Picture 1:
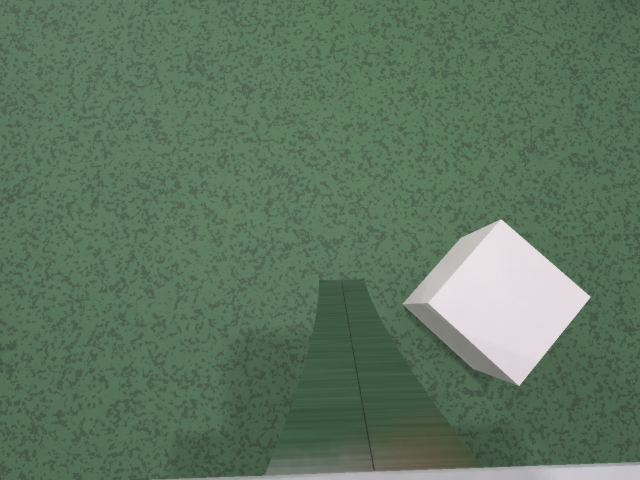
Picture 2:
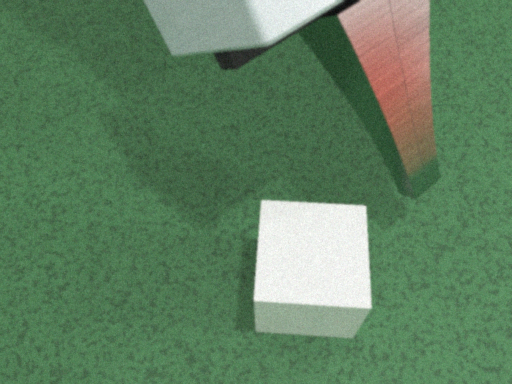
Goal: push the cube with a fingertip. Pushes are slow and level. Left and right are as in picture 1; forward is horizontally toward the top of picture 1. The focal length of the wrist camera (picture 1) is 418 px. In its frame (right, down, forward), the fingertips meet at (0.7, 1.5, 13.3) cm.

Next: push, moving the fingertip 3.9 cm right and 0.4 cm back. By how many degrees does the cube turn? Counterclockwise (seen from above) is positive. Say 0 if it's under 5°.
8

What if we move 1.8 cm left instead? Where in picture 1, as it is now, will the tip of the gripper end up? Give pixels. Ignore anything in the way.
(284, 286)

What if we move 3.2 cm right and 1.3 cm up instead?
(452, 284)

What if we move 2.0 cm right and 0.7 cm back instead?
(404, 308)
